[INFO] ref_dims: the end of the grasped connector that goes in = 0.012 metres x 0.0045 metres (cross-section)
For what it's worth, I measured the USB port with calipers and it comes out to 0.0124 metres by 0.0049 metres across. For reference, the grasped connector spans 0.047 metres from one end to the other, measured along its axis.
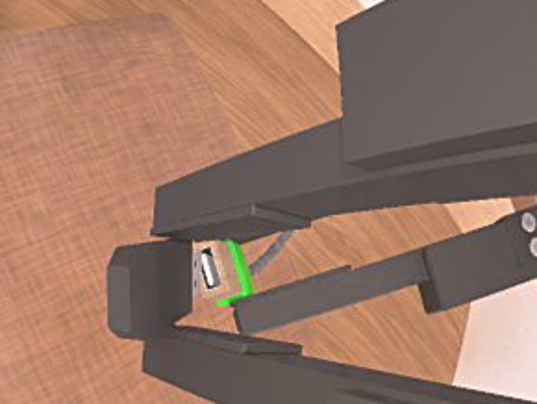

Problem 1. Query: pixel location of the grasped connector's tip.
[193, 270]
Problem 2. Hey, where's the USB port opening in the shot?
[208, 268]
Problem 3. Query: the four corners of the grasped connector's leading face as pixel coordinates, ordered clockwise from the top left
[186, 249], [201, 249], [201, 292], [186, 291]
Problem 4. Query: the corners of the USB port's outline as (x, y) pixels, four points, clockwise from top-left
[195, 251], [210, 246], [221, 285], [207, 290]
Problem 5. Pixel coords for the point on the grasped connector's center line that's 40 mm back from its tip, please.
[133, 293]
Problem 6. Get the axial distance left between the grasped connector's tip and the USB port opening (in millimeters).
12.1 mm
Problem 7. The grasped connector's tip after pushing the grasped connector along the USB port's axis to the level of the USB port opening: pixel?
[209, 274]
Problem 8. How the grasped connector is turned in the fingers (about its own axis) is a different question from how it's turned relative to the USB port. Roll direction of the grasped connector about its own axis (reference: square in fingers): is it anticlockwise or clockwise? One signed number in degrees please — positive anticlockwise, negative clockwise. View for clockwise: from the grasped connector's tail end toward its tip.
1
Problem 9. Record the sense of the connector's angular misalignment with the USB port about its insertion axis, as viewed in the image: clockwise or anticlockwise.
clockwise
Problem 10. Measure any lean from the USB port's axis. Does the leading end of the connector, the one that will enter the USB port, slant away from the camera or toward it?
away
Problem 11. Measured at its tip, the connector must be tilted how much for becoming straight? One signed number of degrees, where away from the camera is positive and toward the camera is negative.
-8°
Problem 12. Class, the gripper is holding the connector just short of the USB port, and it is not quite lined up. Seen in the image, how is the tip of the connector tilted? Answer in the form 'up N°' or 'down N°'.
up 10°
